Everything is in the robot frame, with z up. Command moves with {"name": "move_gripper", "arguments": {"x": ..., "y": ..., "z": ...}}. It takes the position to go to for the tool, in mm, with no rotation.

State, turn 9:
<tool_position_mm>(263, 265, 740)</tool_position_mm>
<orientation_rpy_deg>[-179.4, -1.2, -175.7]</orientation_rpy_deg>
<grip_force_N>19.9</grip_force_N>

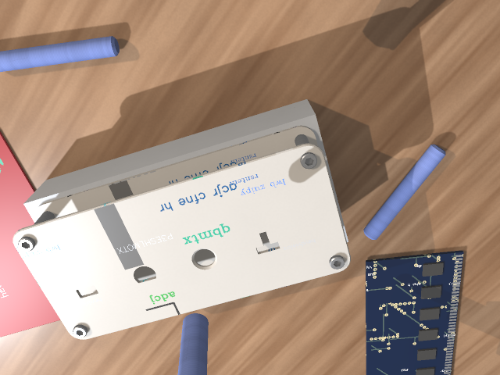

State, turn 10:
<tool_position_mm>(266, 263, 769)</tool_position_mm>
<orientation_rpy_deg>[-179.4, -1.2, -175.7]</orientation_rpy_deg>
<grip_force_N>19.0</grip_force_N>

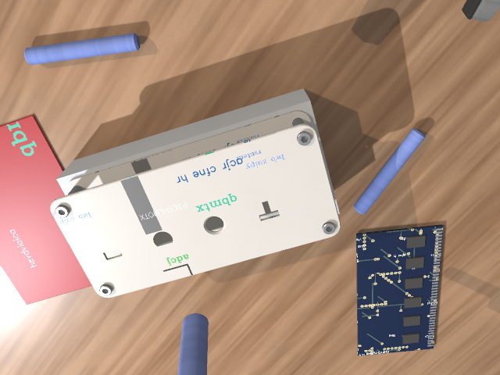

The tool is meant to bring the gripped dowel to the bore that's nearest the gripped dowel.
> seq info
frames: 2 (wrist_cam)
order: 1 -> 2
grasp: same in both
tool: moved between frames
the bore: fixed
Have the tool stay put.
{"name": "move_gripper", "arguments": {"x": 266, "y": 263, "z": 769}}
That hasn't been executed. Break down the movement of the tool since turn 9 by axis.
(3, -2, 29)
